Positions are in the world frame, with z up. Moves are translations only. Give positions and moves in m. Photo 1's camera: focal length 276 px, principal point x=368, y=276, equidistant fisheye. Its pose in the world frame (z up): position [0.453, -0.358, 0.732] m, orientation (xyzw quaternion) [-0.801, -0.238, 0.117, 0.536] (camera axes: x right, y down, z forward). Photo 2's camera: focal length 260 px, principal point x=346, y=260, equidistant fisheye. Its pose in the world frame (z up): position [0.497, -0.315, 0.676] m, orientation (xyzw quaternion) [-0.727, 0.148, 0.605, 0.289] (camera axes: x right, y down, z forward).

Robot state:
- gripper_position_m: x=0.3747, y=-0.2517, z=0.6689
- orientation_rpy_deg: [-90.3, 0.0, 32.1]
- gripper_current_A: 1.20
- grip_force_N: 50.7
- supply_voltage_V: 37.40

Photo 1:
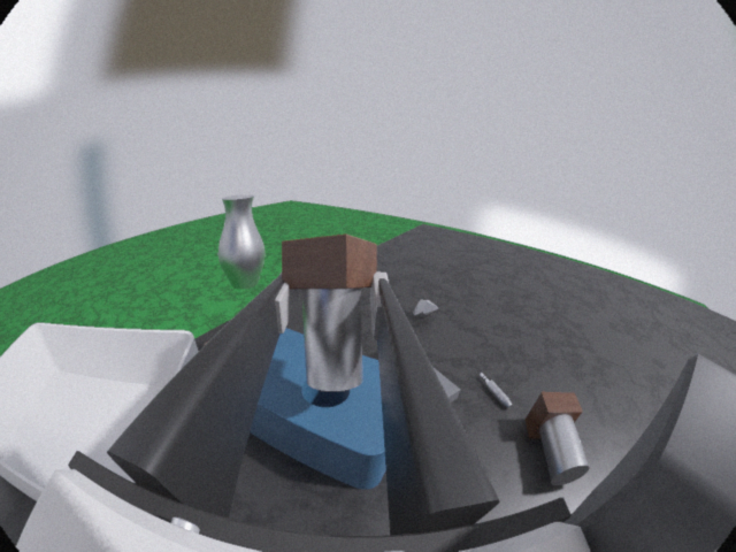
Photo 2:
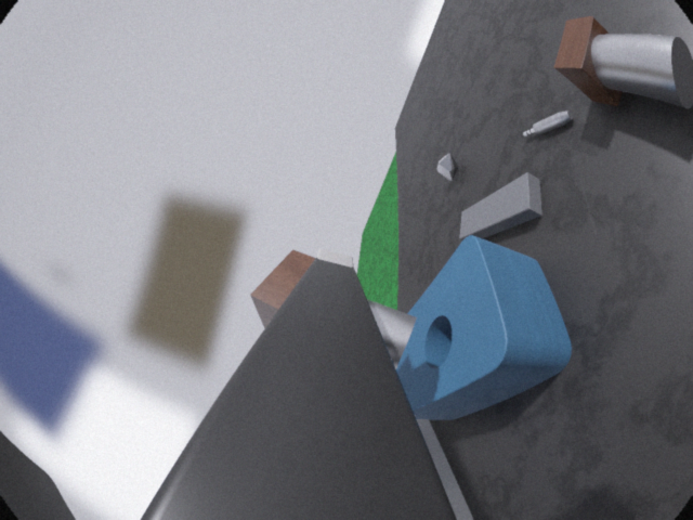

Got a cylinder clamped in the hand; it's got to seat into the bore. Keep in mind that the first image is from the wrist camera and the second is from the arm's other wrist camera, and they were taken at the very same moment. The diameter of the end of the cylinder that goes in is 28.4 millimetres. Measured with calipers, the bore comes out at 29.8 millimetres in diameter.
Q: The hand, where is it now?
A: x=0.3747, y=-0.2517, z=0.6689

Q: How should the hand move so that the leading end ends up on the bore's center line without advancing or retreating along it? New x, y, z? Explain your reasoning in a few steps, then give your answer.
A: Now at x=0.3747, y=-0.2517, z=0.6689
Move by x=-0.0148, y=0.0111, z=0.0000
x: 0.3747 - 0.0148 = 0.3599
y: -0.2517 + 0.0111 = -0.2406
z: 0.6689 + 0.0000 = 0.6689
Answer: x=0.3599, y=-0.2406, z=0.6689

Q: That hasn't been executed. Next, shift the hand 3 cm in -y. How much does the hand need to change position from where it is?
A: x=0.0000, y=-0.0300, z=0.0000

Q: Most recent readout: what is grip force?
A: 50.7 N
